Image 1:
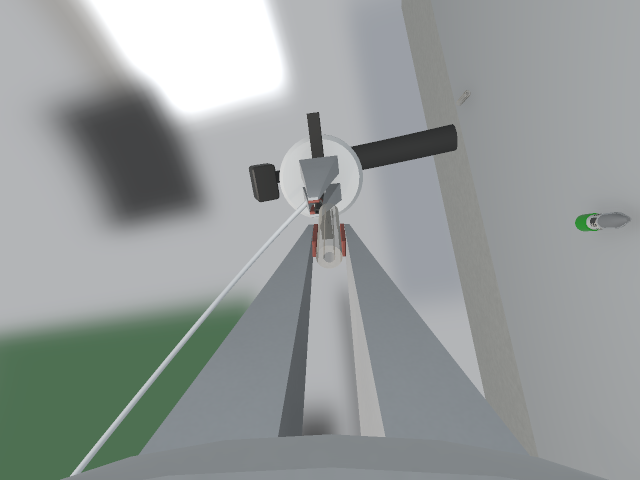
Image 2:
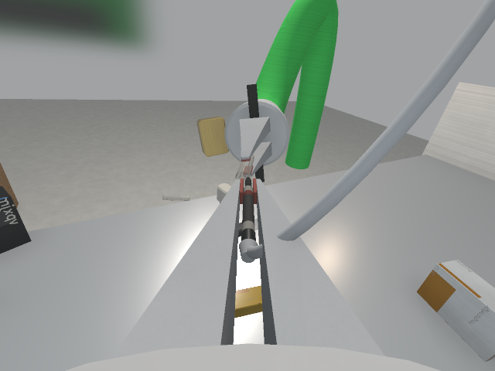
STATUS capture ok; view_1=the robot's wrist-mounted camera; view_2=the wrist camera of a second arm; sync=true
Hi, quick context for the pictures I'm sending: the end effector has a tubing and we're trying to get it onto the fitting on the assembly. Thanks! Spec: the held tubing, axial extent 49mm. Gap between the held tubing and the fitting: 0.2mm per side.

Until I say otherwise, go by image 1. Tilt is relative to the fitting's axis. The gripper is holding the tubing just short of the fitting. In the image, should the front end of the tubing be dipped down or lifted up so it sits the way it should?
down
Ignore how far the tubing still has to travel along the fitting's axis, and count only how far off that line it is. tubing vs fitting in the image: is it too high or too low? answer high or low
high
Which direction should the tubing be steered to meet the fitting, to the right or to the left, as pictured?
It should be steered to the left.
